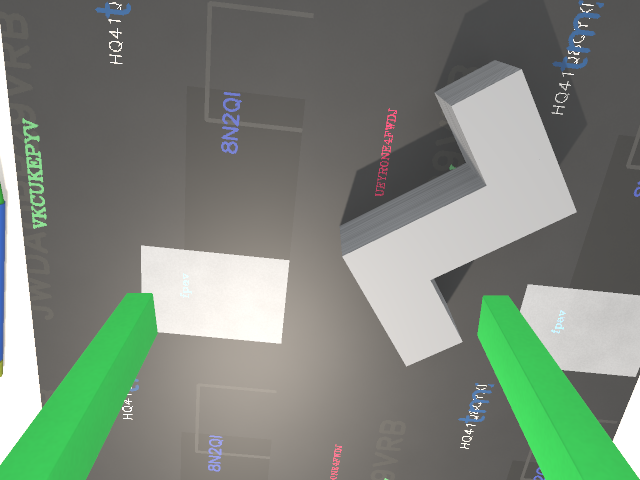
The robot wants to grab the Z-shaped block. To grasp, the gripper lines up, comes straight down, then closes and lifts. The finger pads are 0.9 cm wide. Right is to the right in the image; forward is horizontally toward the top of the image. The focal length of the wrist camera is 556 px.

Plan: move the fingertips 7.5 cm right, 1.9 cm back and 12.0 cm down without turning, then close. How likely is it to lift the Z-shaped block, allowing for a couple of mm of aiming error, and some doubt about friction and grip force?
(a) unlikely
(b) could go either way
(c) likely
a

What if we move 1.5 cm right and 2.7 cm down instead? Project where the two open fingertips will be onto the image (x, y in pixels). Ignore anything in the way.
(248, 256) and (512, 258)

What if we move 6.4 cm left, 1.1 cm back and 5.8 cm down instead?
(0, 246) and (212, 247)

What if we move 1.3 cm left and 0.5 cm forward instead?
(82, 290) and (413, 292)

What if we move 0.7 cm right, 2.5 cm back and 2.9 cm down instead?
(224, 339) and (467, 341)
